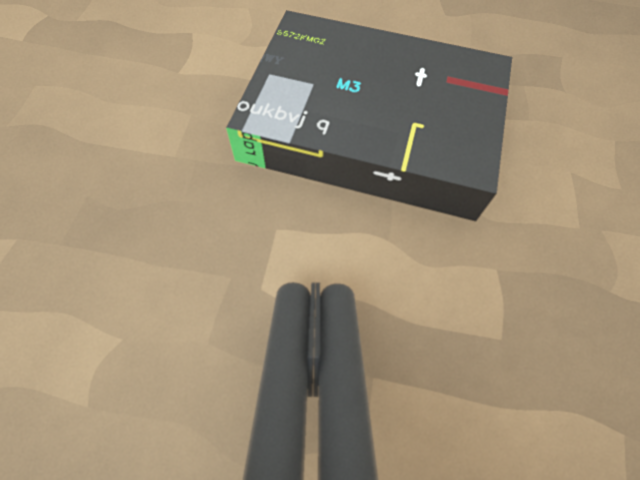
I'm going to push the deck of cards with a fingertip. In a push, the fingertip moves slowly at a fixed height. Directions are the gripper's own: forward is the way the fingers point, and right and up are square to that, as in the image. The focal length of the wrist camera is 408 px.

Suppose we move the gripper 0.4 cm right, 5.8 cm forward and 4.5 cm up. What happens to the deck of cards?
It slides, and turns clockwise by about 15° (seen from above).
